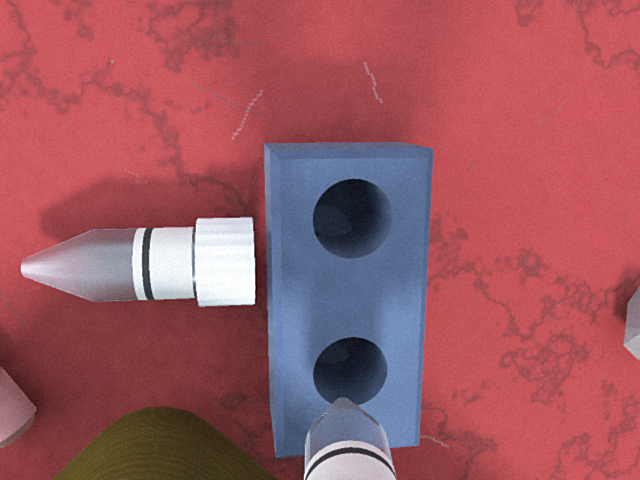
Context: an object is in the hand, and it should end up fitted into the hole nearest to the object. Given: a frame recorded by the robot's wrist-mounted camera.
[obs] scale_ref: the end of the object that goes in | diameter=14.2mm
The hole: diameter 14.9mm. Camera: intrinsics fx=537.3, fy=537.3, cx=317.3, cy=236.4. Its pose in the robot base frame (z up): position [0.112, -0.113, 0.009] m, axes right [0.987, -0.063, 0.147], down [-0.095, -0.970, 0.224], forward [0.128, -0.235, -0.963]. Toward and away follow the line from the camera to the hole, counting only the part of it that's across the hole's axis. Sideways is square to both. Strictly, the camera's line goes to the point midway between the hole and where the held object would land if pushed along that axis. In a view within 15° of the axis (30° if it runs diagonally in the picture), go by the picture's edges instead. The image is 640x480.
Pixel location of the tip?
(342, 405)
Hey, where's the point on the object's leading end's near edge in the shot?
(339, 397)
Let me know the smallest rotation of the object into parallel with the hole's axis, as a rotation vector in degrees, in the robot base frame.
[0, 8, 0]
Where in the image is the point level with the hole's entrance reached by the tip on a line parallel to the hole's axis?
(340, 401)
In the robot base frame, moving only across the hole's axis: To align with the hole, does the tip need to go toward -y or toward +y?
+y
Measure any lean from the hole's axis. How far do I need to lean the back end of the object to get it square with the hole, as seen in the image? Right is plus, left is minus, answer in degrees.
8°
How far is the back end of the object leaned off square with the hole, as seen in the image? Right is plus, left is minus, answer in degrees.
-8°
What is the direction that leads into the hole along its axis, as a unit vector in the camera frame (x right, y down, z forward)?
[-0.15, -0.22, 0.96]
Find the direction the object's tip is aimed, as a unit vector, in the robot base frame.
[0.14, 0.01, -0.99]
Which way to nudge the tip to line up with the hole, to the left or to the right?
right
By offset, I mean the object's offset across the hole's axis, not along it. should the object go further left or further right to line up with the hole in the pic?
further right
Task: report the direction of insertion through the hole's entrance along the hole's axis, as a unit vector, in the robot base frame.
[0.00, 0.00, -1.00]
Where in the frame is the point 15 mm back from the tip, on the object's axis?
(347, 454)
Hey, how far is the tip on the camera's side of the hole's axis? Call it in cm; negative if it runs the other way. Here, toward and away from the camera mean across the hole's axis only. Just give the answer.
-0.50
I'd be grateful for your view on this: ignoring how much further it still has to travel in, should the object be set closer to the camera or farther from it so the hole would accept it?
closer
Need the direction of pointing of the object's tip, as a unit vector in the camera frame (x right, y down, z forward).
[-0.01, -0.24, 0.97]
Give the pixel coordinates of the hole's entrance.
(350, 372)
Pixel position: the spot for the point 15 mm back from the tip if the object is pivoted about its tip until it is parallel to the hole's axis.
(359, 452)
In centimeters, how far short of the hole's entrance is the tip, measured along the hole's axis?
0.17 cm
